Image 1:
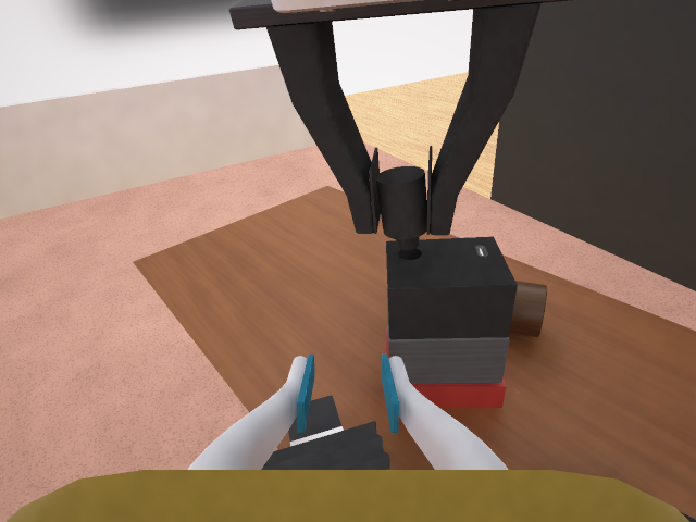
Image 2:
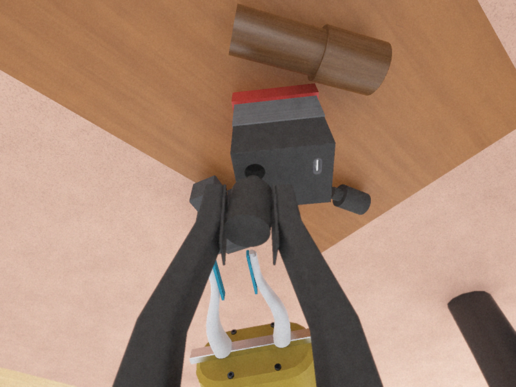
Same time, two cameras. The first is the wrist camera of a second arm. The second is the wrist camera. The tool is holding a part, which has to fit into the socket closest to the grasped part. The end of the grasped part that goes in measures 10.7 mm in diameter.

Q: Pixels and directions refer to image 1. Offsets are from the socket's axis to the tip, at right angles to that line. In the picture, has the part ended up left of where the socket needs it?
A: Yes
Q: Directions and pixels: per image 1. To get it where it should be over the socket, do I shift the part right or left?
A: right
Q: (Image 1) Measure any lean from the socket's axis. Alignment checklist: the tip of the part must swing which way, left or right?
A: left
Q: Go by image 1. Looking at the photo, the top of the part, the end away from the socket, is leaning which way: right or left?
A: left
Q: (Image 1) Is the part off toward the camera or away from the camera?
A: toward the camera
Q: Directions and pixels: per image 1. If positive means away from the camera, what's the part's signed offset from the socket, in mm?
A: -2.3 mm
